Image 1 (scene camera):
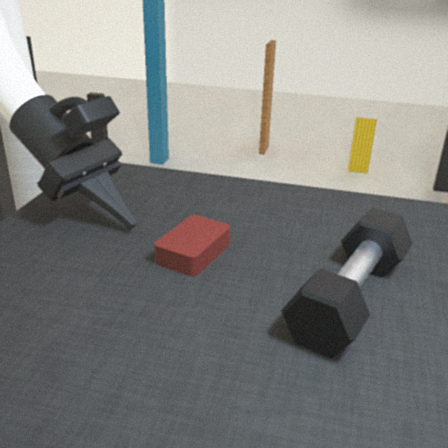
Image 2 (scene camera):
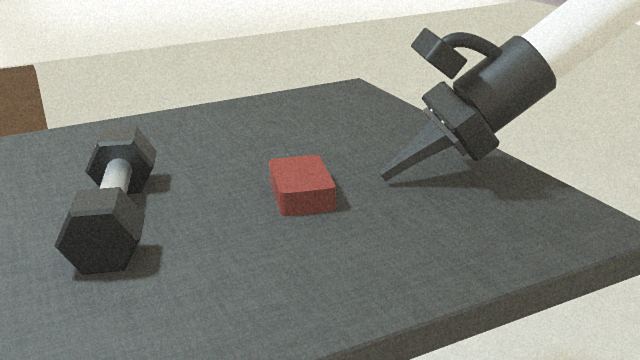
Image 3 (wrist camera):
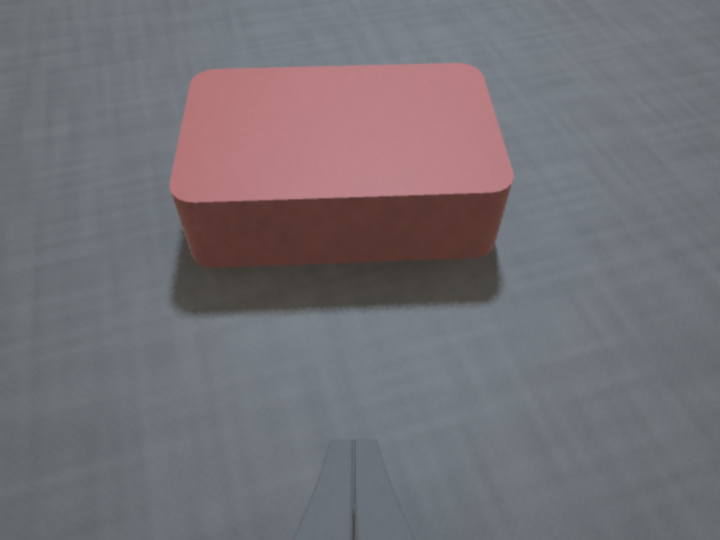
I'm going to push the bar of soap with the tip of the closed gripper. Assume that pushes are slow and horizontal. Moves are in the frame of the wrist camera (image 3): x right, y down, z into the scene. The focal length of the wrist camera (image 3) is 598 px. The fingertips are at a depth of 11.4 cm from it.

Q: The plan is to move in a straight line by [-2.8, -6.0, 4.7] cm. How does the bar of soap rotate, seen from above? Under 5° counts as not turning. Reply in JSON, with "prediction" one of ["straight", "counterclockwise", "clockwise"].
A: {"prediction": "clockwise"}

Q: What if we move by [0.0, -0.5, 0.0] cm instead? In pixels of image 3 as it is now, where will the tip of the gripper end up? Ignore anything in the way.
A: [353, 433]

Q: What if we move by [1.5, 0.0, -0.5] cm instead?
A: [432, 467]
